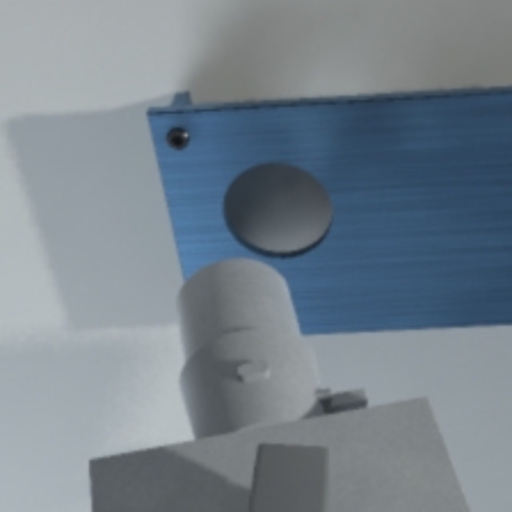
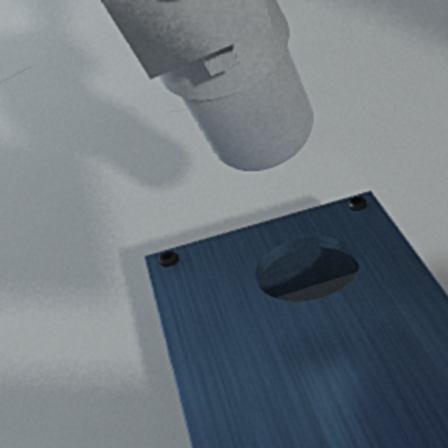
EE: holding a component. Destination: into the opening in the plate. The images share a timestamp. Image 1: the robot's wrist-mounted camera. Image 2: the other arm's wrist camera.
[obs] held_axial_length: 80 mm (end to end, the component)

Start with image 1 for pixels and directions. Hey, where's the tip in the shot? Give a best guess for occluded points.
(232, 297)
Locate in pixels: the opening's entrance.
(277, 212)
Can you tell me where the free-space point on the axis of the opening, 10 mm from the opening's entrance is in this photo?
(273, 236)
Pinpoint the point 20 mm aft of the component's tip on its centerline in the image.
(249, 377)
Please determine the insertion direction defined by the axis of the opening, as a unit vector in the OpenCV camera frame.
[0.00, -0.59, 0.80]
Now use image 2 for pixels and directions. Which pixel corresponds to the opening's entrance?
(307, 267)
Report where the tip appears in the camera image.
(264, 131)
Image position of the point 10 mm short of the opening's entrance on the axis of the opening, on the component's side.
(298, 229)
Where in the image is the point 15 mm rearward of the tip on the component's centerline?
(233, 69)
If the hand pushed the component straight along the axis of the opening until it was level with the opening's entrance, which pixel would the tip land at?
(293, 254)
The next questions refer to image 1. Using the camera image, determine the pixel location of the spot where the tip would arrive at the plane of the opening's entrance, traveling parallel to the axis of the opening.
(249, 219)
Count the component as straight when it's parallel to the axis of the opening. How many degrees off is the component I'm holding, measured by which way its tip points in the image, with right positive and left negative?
-17°
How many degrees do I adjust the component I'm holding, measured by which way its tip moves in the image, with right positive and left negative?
17°
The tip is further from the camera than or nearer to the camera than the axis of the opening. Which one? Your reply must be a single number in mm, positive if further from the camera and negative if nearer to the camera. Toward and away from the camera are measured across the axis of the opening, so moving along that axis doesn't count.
3.2
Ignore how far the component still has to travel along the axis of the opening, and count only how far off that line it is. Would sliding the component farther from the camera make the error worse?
Yes
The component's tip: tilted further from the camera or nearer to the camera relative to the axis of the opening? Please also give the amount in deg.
Nearer, 8 degrees
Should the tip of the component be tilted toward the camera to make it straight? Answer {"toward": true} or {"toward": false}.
{"toward": false}
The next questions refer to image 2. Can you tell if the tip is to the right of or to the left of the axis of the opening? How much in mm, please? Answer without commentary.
Left, 2.4 mm
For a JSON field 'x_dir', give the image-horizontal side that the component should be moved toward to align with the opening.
right
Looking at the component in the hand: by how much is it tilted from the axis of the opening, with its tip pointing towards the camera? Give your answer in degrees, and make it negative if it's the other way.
-16
